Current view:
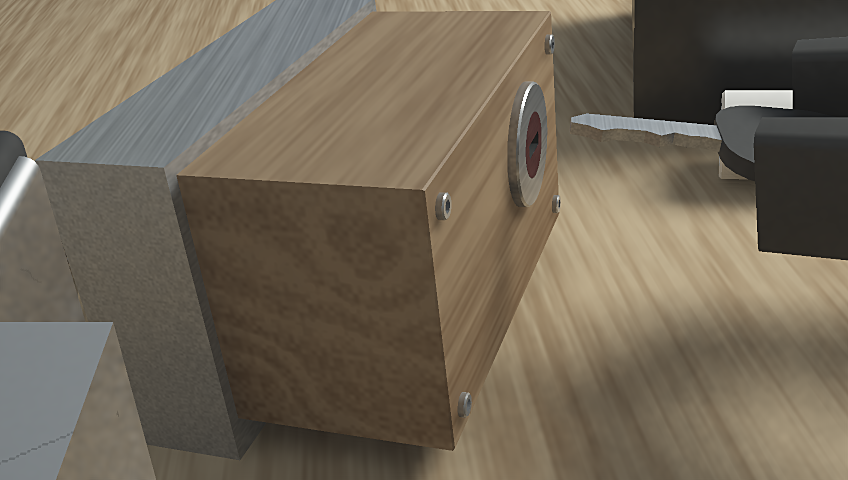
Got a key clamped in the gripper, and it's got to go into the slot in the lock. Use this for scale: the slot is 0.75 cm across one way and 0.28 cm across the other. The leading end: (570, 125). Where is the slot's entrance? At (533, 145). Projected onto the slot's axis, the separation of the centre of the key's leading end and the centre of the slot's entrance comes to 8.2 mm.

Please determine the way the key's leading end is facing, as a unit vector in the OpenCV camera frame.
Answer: [-0.99, -0.10, 0.05]
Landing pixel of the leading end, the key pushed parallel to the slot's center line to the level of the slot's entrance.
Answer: (527, 124)
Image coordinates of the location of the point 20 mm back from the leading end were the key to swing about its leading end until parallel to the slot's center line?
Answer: (680, 129)
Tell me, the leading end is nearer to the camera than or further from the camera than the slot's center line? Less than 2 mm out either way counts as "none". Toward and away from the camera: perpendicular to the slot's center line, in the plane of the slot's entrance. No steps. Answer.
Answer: nearer
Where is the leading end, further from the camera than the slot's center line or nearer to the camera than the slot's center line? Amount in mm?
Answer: nearer, 5.8 mm
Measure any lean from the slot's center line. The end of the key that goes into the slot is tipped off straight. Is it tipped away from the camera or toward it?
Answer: toward
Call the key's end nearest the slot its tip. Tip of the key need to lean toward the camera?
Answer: No
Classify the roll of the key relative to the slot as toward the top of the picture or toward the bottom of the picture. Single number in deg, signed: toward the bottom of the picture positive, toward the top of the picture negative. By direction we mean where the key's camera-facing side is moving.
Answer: 0
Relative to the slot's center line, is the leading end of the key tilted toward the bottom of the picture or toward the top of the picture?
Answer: up
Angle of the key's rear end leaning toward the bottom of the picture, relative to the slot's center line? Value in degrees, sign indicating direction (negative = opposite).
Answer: 3
